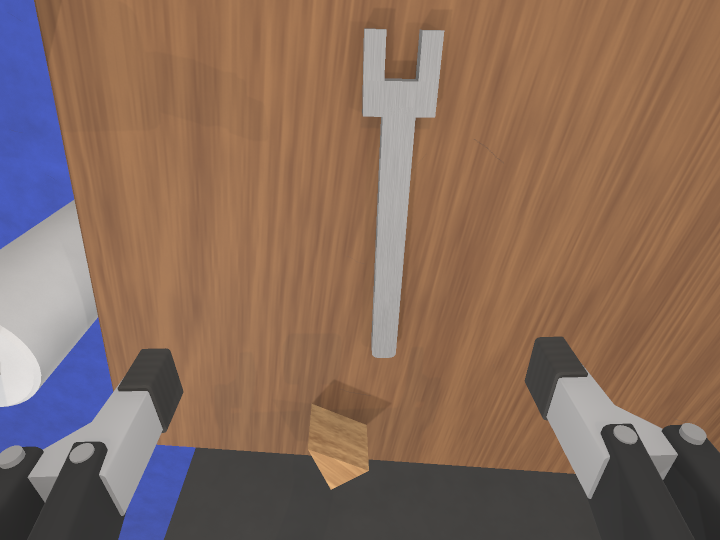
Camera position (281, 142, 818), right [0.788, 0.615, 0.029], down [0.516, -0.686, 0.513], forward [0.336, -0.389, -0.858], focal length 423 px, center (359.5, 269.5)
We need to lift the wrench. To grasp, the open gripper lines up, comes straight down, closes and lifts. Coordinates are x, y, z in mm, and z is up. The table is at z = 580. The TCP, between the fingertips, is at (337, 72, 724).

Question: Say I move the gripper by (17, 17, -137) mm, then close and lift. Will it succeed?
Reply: Yes
